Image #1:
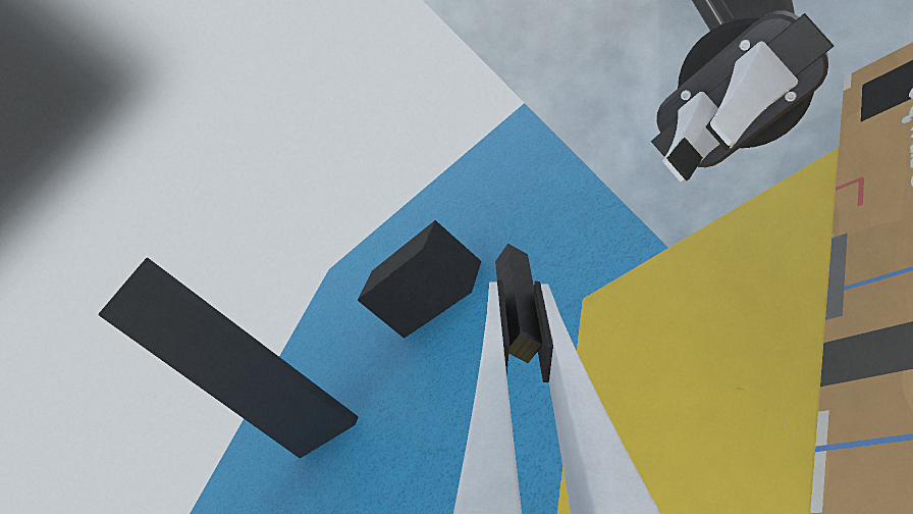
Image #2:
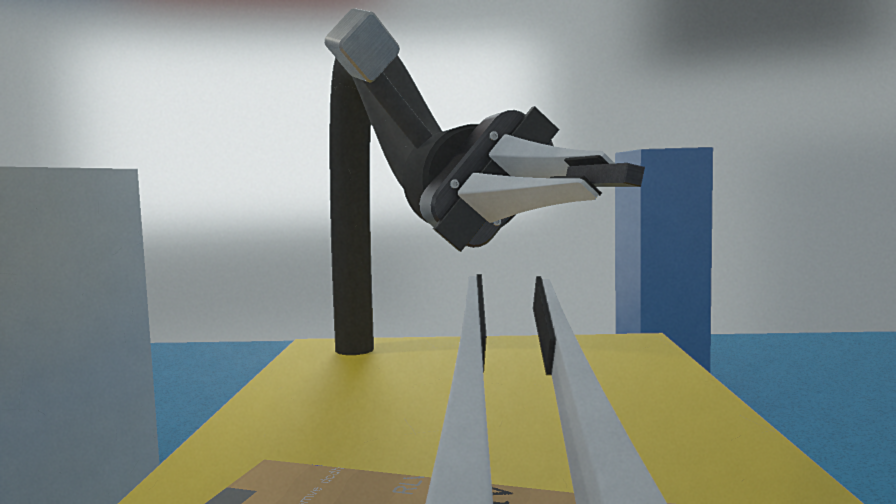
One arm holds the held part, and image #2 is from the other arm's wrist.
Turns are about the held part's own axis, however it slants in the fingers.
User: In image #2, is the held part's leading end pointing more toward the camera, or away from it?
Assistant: Toward

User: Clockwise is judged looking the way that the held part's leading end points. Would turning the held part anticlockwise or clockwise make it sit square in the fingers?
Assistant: Anticlockwise
